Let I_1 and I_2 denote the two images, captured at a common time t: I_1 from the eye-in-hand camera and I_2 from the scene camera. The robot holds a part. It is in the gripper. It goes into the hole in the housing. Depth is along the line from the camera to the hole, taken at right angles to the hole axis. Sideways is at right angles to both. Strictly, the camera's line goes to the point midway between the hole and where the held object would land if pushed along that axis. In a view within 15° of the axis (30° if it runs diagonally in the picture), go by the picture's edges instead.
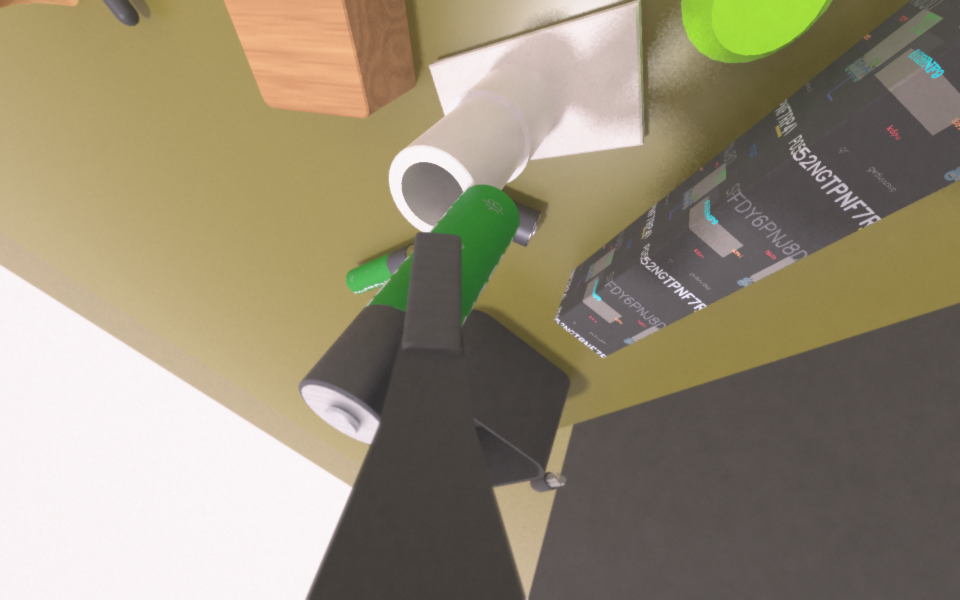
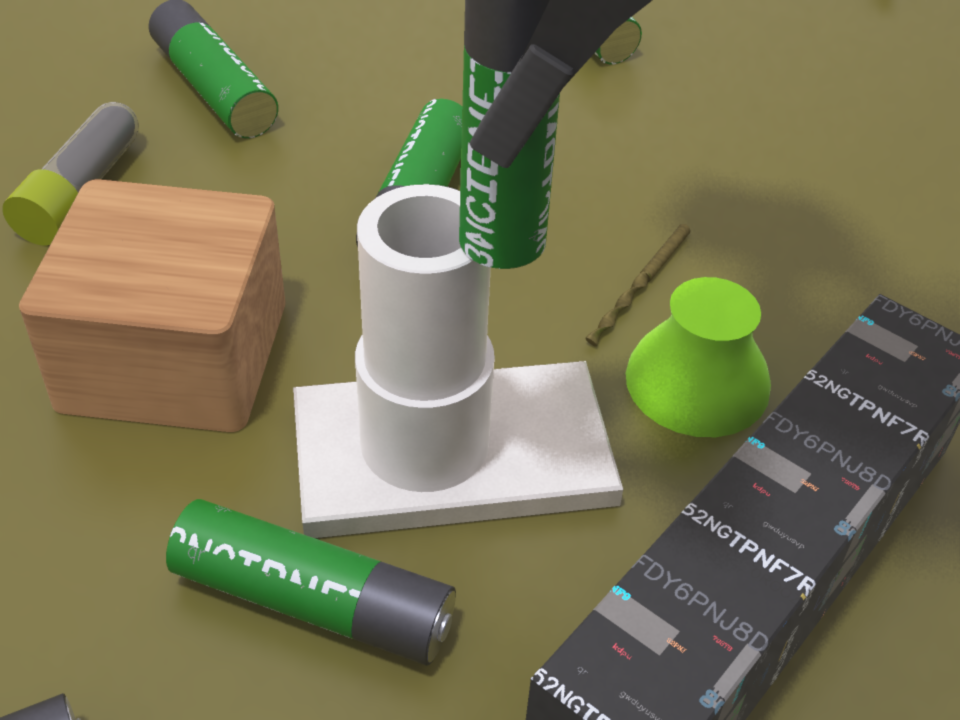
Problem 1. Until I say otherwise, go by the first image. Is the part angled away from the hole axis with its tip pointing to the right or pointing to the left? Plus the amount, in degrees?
right, 0.1°
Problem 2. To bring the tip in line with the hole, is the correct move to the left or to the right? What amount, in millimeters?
left, 15 mm
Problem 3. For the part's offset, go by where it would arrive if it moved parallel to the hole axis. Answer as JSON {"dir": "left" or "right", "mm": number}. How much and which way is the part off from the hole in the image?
{"dir": "right", "mm": 15}
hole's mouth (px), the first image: (433, 197)
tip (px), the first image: (488, 215)
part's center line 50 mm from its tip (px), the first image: (392, 350)
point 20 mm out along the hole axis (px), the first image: (396, 236)
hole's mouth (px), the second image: (425, 226)
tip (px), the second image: (502, 240)
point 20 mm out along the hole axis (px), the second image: (425, 149)
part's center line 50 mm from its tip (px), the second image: (515, 30)
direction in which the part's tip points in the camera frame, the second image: [-0.03, 0.69, 0.73]
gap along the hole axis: 0 mm
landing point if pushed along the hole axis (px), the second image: (502, 241)
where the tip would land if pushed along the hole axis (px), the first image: (488, 214)
